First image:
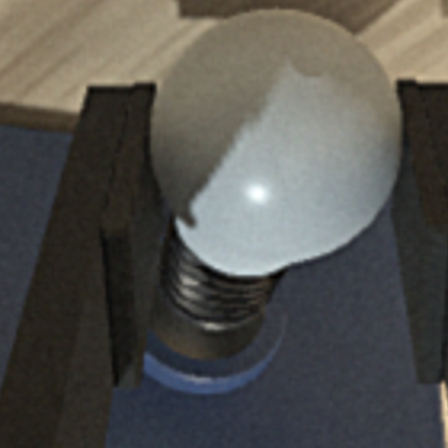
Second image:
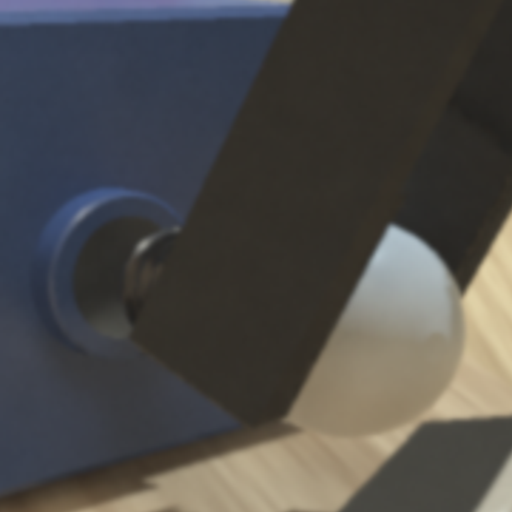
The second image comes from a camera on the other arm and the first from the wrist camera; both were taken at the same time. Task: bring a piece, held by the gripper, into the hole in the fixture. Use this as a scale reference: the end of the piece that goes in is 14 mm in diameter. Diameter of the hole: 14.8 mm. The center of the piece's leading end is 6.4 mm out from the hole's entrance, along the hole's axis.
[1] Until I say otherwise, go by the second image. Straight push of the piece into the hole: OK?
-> Yes. It's lined up and straight, so slide it straight in.
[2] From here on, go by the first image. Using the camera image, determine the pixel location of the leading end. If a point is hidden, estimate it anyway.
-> (213, 278)
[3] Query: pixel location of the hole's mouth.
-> (204, 303)
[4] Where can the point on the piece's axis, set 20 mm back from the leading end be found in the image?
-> (253, 187)
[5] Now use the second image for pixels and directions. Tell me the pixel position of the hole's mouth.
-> (128, 277)
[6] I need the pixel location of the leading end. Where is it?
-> (167, 284)
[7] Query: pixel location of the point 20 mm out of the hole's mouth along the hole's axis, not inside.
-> (247, 306)
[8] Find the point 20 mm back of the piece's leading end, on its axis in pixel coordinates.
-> (290, 313)
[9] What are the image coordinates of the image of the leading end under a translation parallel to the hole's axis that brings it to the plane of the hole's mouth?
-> (129, 275)
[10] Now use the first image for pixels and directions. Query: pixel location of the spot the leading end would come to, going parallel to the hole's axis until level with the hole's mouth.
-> (202, 304)
